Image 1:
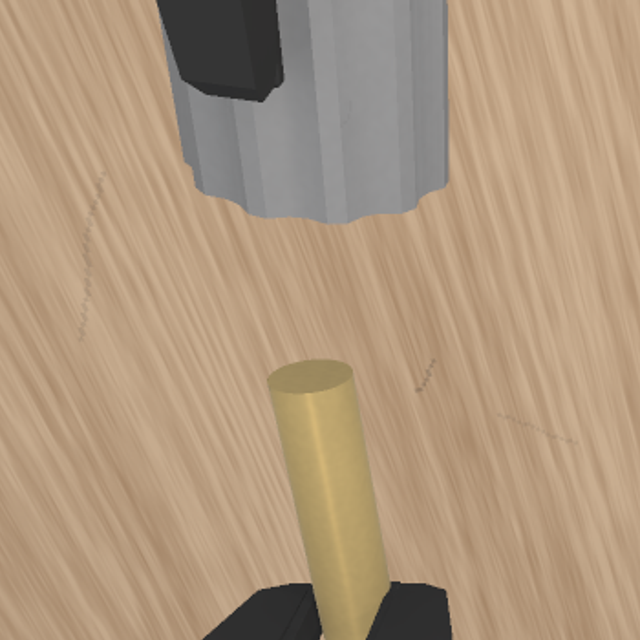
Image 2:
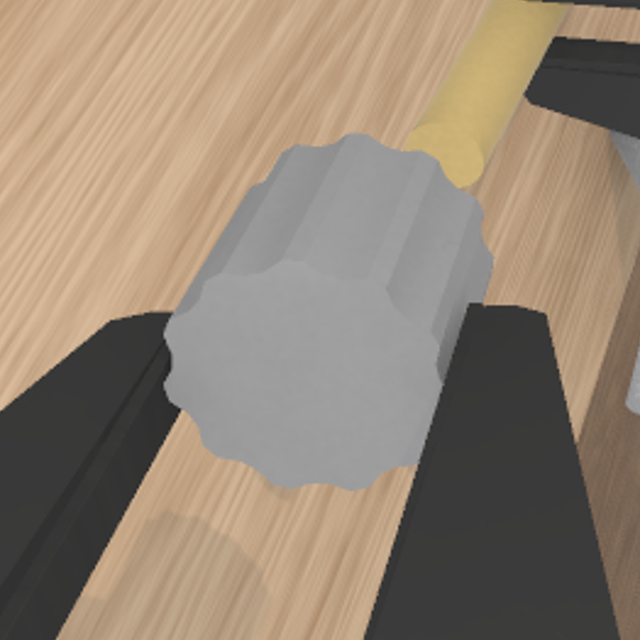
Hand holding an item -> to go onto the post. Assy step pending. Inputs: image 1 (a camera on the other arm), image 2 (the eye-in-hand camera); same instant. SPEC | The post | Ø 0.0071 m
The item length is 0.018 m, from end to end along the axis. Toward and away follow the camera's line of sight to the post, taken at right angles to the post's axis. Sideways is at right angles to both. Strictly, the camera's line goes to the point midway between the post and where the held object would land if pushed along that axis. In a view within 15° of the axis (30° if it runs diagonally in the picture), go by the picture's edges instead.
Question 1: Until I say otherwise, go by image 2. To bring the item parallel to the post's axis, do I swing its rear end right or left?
left

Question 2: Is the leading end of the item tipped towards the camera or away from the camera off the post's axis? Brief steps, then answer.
If it were straight, the item would be seen about 45° from end-on
It's seen about 34° from end-on
Its rear end leans 45 - 34 = 11° towards the camera, so its leading end points away from the camera
Final answer: away

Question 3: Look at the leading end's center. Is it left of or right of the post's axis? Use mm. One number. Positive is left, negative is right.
1.8

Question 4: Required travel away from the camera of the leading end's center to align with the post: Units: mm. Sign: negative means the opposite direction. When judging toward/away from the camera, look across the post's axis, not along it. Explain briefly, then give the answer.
Image 2: leading end at [368, 244], post at [444, 156]
Image 1: leading end at [321, 163], post at [310, 375]
Let g be the gap along the axis, d the offset away from image 2's camera, and s the offset to the right in image 2
s ≈ -1.8 mm
In image 2 it looks 8.8 mm out along the axis: 0.66 g + 0.75 d + 0.01 s = 8.8
In image 1 it looks 15.7 mm out along the axis: 0.92 g + 0.31 d - 0.24 s = 15.7
Solving: g = 18.0 mm, d = -4.0 mm
Final answer: 4.0

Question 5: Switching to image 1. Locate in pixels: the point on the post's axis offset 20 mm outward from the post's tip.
[262, 133]

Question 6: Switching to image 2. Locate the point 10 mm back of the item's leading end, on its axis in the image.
[337, 315]

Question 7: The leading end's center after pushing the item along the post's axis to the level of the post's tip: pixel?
[443, 116]

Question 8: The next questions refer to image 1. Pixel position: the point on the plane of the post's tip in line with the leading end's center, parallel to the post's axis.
[358, 379]
